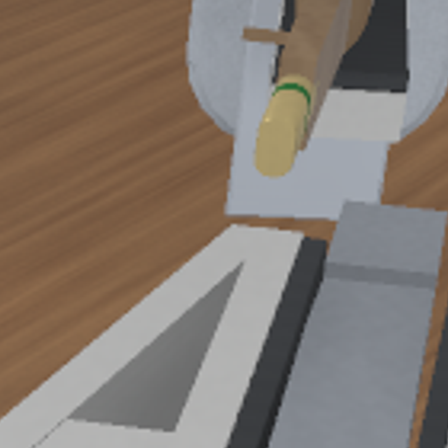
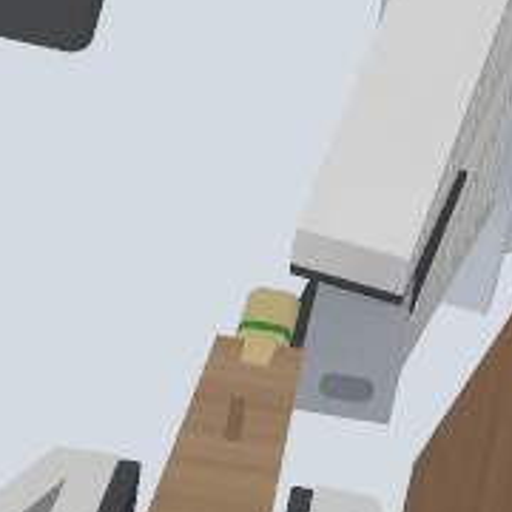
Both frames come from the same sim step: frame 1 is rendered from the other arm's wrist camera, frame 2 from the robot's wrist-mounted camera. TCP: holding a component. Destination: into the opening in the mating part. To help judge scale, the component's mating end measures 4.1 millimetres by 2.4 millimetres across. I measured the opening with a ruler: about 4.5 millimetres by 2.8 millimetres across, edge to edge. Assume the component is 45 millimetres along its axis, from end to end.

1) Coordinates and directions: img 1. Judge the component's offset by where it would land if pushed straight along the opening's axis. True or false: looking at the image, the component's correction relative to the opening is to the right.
True
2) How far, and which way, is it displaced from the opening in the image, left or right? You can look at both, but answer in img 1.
8.9 mm left
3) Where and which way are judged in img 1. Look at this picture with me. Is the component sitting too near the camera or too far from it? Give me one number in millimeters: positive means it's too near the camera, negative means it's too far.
+5.6 mm
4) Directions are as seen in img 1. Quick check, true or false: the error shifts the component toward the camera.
True
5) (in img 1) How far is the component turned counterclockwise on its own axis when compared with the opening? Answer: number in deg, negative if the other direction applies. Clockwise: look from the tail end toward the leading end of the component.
0
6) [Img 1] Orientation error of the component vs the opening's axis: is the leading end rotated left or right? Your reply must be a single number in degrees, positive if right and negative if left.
1
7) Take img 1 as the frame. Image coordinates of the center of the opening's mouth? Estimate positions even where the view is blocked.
[387, 265]
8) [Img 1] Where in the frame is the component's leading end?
[274, 148]
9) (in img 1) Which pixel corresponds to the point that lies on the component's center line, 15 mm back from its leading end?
[314, 50]
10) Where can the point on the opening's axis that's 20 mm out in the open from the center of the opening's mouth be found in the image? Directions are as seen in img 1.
[420, 124]
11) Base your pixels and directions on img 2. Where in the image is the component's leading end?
[274, 301]
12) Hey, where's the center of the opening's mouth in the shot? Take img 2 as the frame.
[346, 388]
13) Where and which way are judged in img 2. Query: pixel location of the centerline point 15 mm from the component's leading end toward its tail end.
[234, 438]
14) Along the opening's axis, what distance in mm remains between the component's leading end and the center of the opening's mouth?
0.2 mm
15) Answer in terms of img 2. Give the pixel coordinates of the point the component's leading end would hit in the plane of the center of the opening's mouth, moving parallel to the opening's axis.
[274, 299]
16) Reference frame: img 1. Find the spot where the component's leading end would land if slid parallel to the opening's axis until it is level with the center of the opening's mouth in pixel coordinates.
[274, 149]
